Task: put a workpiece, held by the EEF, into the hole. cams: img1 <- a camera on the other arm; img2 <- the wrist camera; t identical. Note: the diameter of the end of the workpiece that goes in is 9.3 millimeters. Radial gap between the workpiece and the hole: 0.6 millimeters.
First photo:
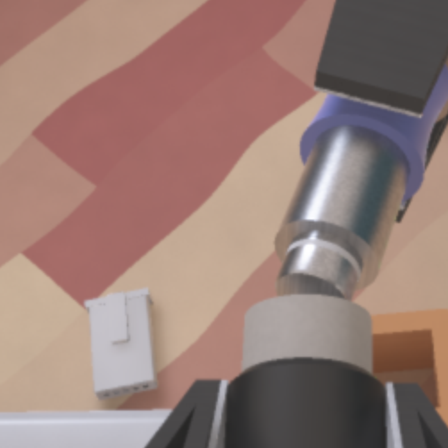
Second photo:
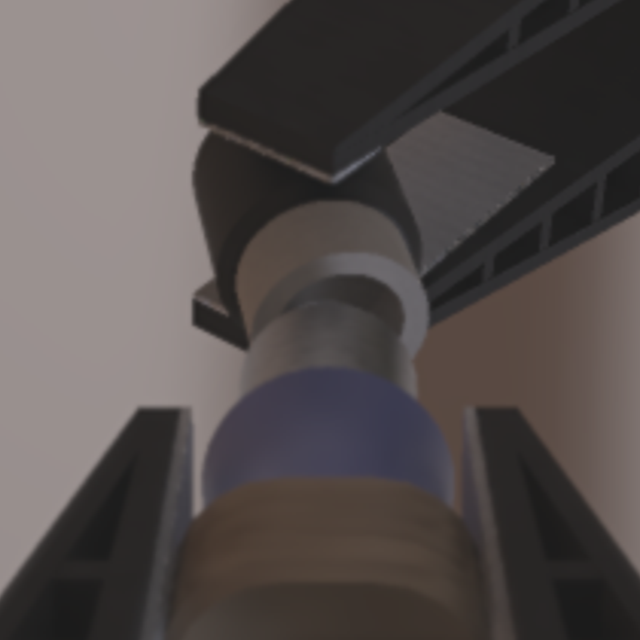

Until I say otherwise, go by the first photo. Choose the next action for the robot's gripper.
Tilt the workpiece's back end 16.0° left and 12.3° toward the camera, pivoting on its tip. Shift the workpiece 2 mm toward the camera. Then push it straight in.

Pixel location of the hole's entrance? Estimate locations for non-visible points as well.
[308, 319]

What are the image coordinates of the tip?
[311, 297]

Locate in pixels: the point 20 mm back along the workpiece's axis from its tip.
[355, 175]

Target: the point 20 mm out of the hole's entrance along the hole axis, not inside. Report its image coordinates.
[311, 167]

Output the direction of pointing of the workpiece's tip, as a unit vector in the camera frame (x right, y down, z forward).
[-0.29, 0.66, -0.69]

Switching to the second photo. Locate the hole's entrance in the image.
[340, 327]

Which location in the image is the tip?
[327, 354]

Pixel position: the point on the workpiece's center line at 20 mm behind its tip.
[327, 468]

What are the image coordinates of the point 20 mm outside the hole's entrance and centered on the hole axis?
[397, 502]

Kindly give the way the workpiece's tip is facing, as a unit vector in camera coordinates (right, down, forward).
[0.00, -0.19, 0.98]

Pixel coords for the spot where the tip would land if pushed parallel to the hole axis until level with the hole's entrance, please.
[319, 326]

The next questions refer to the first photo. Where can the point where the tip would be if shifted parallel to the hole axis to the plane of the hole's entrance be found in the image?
[310, 325]

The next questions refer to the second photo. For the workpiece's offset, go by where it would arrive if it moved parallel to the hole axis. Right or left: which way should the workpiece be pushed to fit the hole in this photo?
It should be pushed to the right.

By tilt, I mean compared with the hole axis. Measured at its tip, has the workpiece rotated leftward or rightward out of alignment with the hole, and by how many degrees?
Rightward, 6.5°

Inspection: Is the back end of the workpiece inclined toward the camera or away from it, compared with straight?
The back end is inclined 19.0° toward the camera.

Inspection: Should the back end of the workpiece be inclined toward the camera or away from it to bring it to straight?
The back end should be inclined 19.0° away from the camera.
